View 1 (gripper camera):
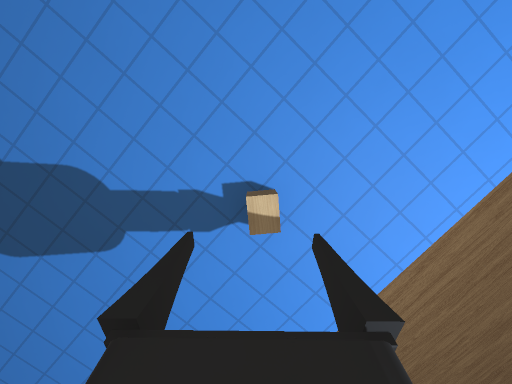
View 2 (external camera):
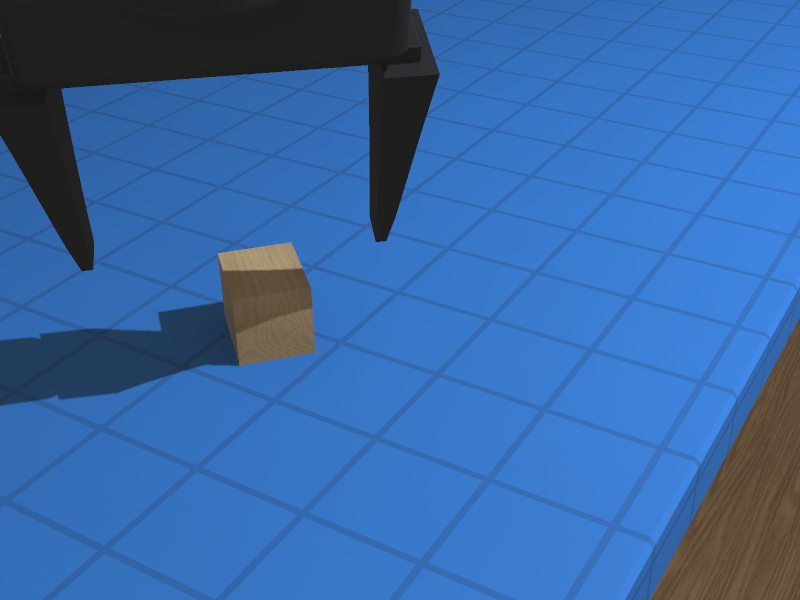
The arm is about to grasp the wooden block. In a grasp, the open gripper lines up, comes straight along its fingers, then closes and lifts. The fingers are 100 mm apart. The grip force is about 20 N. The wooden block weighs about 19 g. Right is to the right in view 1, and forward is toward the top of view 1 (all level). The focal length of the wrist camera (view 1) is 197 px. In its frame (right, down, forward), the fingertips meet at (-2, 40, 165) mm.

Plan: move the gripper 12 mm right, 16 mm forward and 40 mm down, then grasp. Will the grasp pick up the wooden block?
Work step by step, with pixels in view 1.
Open fingertips: (217, 208) and (314, 210)
Their height above the table: 10 mm
Way in: clear.
The fingers overlap it by 22 mm from their tips.
Width at the pads: 30 mm
Once gripped, the pads press on it head-on.
Weight: about 19 g
Center of mass: (263, 210)
The pads can hold that.
Answer: Yes

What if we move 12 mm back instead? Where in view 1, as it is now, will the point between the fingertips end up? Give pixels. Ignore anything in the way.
(253, 253)

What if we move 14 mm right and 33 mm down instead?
(267, 226)

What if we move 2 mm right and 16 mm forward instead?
(255, 221)

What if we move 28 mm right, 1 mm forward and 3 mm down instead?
(286, 236)

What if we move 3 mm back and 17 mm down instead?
(253, 235)

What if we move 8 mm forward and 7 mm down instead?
(253, 228)

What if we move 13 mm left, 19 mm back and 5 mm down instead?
(239, 258)
